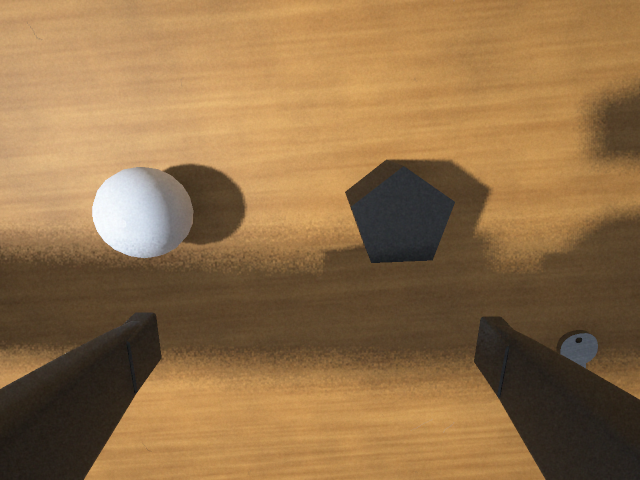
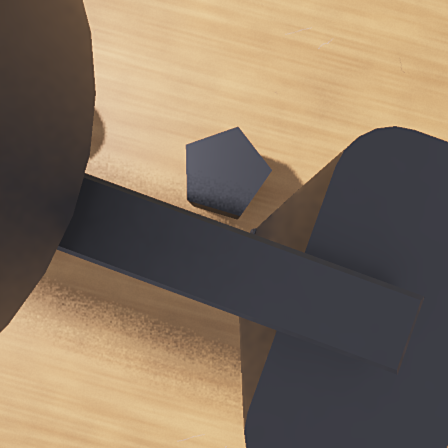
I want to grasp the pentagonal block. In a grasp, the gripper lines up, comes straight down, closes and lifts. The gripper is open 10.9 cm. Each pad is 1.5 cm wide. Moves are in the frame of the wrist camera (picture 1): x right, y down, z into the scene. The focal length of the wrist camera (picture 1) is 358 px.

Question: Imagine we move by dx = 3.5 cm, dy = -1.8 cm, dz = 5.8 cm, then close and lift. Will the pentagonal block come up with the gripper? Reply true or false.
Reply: false

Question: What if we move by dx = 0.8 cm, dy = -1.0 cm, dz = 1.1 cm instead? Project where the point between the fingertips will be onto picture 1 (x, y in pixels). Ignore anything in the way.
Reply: [338, 303]

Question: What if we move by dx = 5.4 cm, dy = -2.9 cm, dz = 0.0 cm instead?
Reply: [474, 254]

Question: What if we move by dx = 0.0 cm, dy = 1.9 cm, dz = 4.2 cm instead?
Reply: [318, 354]

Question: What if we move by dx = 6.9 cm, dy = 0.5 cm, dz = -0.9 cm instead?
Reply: [534, 360]

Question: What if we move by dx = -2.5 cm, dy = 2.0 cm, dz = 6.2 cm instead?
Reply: [270, 343]

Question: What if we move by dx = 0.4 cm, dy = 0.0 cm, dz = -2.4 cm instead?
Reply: [333, 361]

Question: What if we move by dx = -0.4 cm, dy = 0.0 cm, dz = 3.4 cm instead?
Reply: [310, 316]

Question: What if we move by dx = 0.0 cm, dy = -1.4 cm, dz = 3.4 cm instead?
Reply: [318, 285]
